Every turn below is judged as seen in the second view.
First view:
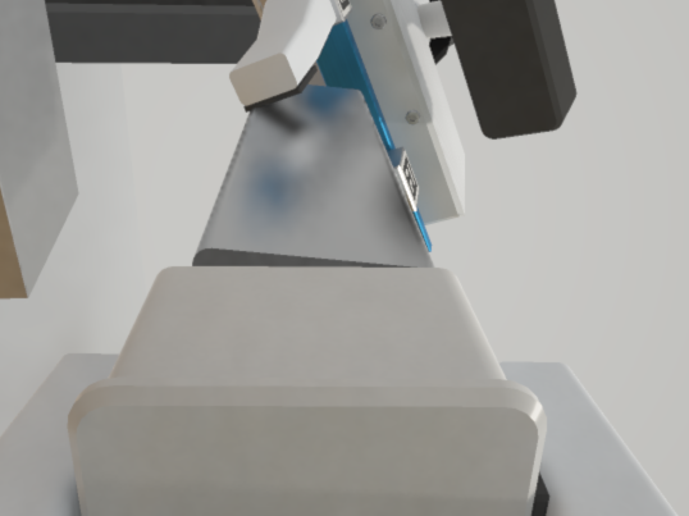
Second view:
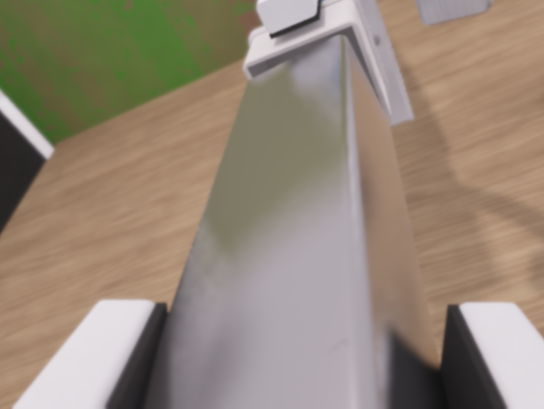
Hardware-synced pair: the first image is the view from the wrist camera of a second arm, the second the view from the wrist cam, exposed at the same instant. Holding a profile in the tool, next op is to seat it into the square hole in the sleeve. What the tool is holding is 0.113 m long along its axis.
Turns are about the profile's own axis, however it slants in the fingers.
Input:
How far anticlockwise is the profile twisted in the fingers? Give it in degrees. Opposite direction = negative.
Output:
29

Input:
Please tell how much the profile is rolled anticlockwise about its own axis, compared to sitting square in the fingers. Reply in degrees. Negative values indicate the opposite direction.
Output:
29
